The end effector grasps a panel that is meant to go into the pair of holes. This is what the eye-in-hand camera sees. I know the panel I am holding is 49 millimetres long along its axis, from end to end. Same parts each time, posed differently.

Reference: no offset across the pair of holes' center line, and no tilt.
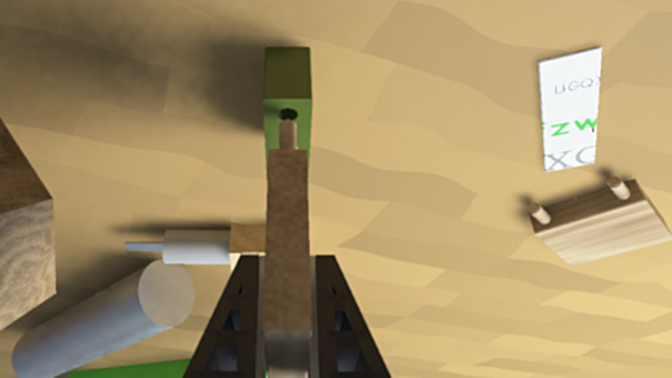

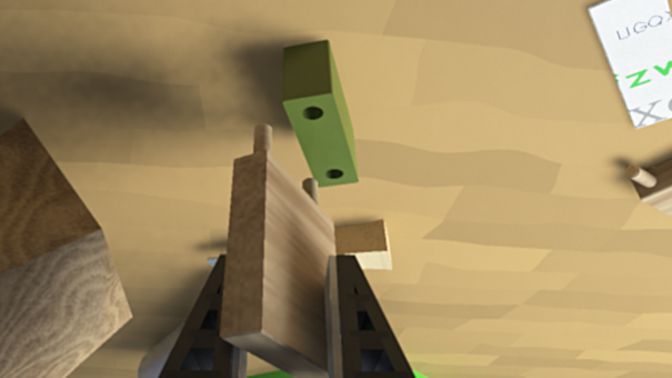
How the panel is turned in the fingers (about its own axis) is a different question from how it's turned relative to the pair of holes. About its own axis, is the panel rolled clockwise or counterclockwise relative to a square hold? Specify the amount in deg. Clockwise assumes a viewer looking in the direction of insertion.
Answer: counterclockwise, 26 degrees
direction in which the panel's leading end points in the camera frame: [0.00, -0.74, 0.67]

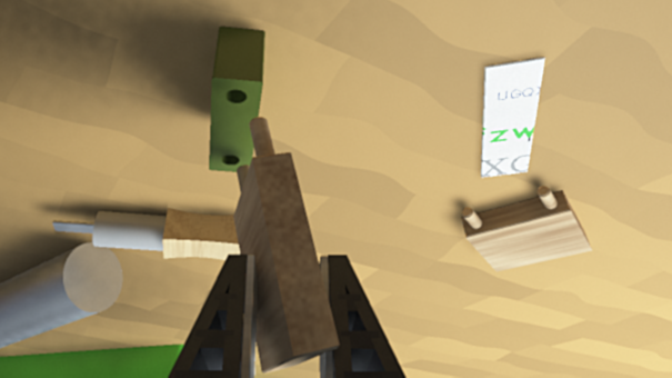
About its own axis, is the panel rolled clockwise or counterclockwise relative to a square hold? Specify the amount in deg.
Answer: clockwise, 11 degrees
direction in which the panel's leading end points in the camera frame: [-0.22, -0.85, 0.48]

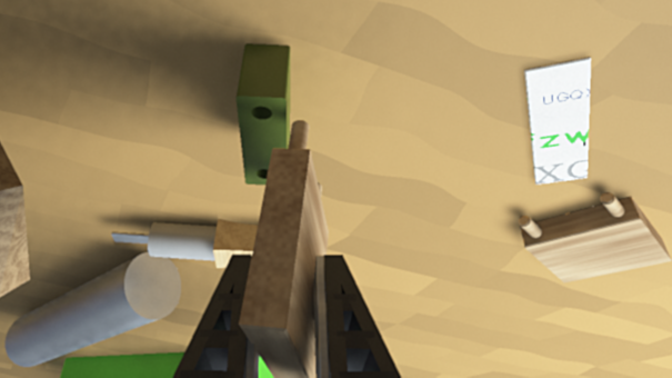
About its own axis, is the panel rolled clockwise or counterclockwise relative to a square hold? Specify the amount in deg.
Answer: counterclockwise, 9 degrees
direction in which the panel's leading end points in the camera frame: [0.14, -0.74, 0.66]

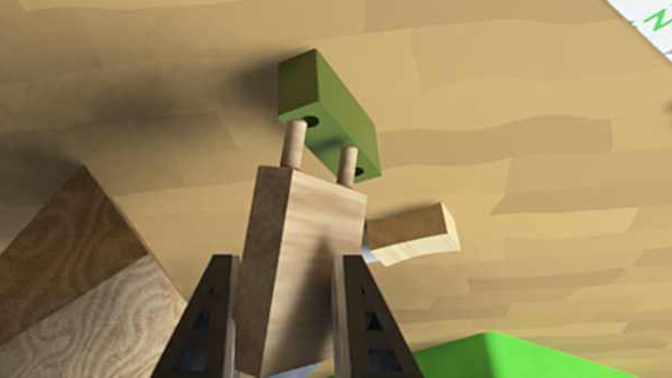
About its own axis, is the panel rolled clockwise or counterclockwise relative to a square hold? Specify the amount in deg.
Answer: counterclockwise, 31 degrees
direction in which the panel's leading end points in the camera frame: [0.16, -0.95, 0.25]

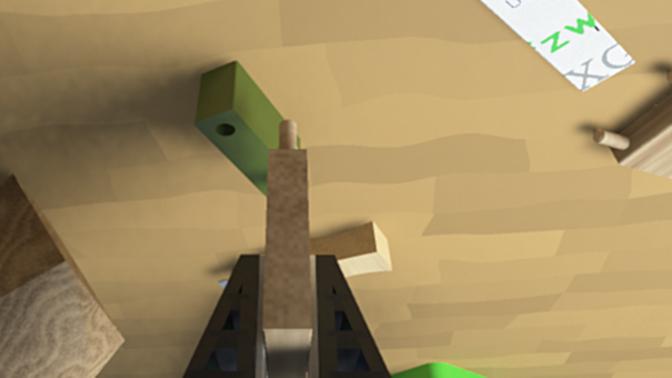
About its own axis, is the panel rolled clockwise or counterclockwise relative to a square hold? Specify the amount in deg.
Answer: 0 degrees
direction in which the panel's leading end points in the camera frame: [0.01, -0.74, 0.67]

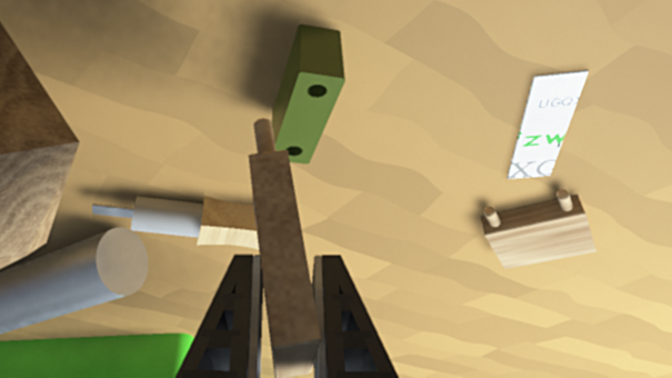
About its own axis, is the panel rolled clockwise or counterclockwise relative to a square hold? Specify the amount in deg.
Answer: 0 degrees
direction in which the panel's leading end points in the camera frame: [-0.15, -0.80, 0.58]

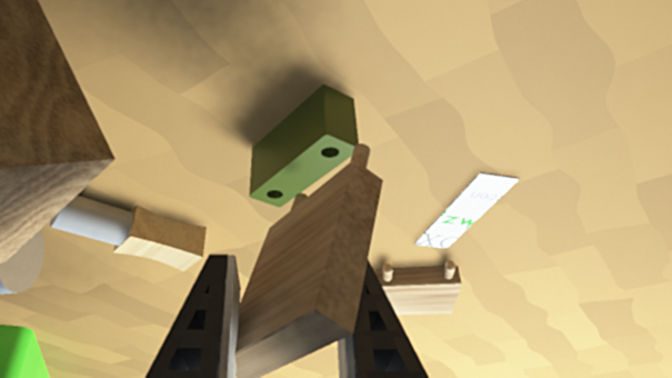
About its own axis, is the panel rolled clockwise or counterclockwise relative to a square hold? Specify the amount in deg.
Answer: clockwise, 33 degrees
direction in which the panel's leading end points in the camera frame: [0.28, -0.58, 0.77]
